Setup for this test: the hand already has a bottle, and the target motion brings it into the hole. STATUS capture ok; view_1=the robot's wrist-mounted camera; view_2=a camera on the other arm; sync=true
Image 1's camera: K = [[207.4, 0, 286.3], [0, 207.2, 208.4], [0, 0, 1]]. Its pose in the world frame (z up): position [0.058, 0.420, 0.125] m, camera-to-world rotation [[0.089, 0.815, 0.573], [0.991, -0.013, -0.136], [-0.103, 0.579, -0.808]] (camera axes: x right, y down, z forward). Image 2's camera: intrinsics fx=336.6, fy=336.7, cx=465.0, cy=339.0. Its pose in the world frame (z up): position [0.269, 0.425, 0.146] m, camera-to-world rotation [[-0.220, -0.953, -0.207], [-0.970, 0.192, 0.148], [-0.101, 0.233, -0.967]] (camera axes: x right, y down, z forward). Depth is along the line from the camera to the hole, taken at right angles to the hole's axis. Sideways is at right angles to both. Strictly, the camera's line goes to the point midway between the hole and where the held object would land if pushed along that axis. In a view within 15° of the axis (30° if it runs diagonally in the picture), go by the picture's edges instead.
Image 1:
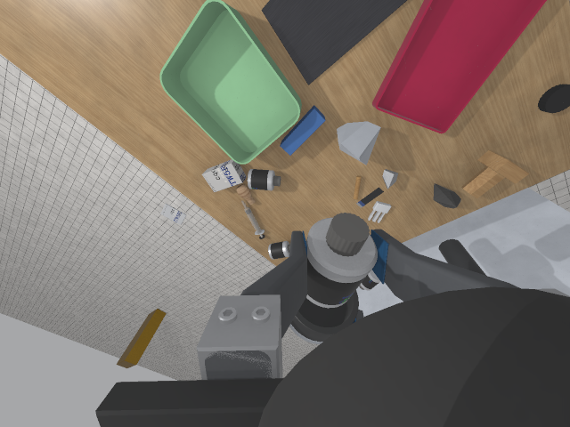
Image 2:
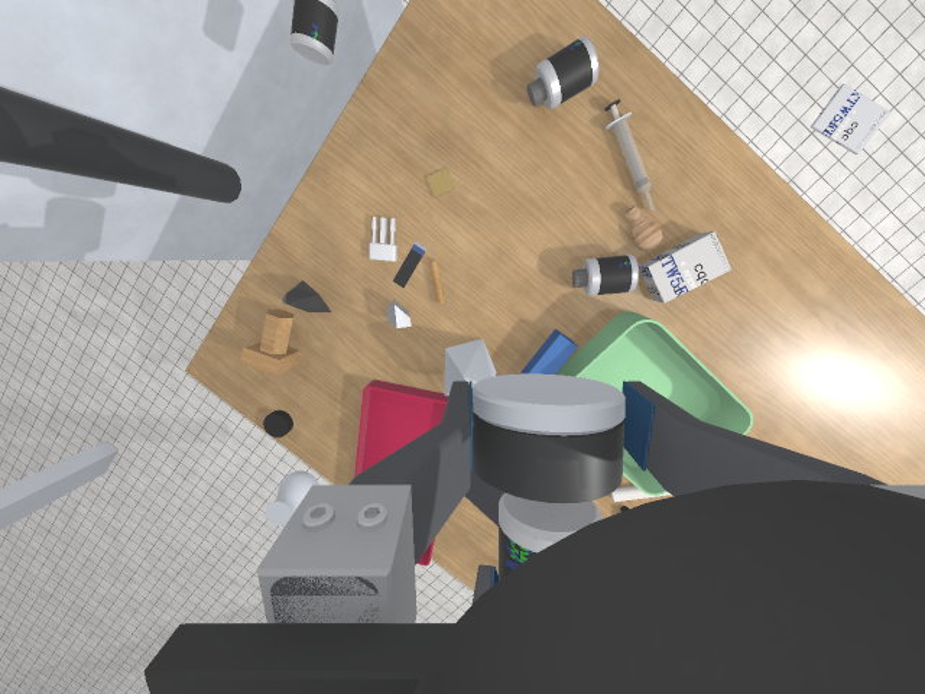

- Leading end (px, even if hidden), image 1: (324, 280)
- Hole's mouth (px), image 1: (322, 293)
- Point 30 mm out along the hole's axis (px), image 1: (333, 273)
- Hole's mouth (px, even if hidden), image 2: (542, 463)
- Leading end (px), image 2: (548, 503)
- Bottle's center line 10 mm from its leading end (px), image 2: (548, 529)
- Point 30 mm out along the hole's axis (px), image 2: (541, 542)
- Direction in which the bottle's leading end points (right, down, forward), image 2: [-0.01, -1.00, -0.08]
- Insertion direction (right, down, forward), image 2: [0.00, -1.00, -0.08]
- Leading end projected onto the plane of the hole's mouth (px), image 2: (549, 461)
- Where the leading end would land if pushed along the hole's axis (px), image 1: (319, 290)
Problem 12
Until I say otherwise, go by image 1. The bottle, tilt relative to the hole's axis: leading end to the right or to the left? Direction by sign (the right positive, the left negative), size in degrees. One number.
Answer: 0
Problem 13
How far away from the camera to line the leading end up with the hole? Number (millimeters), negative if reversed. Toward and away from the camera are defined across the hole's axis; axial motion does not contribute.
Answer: -0.5
